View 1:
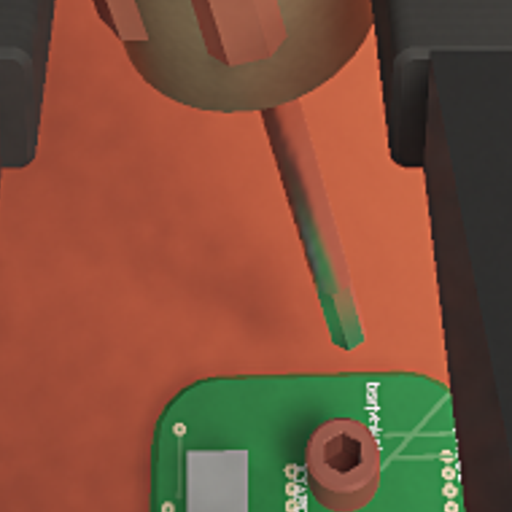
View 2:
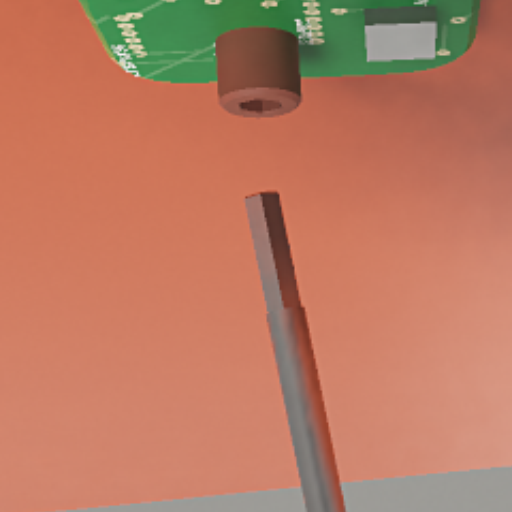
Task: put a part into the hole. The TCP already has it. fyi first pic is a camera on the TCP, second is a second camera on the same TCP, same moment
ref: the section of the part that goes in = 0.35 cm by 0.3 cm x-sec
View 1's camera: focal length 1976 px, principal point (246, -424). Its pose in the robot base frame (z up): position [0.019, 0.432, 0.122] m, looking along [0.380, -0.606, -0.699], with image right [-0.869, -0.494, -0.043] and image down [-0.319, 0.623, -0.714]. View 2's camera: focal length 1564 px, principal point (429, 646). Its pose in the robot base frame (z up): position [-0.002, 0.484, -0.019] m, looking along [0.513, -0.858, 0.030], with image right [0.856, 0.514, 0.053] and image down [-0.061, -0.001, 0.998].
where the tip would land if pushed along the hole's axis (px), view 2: (258, 138)
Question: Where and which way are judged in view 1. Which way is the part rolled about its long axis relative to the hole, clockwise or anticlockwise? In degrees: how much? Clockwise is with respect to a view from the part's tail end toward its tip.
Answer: 0°
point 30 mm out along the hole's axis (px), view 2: (281, 479)
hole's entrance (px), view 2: (260, 106)
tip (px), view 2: (261, 195)
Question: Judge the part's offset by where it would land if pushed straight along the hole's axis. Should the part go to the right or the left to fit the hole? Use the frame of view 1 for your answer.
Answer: It should go to the left.
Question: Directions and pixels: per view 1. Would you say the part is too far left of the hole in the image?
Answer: No
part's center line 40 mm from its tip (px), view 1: (270, 74)
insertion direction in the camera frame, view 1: [0.04, 0.71, 0.70]
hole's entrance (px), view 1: (342, 452)
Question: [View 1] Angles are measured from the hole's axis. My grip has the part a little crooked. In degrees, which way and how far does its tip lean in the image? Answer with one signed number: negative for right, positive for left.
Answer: -8°
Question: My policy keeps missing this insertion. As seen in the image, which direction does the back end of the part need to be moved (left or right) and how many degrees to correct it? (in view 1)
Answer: Right, 8 degrees
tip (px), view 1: (348, 334)
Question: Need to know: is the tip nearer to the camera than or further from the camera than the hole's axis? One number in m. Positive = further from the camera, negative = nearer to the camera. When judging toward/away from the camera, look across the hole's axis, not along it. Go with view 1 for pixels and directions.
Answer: 0.0087
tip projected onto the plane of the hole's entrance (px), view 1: (349, 357)
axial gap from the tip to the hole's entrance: 0.0048 m
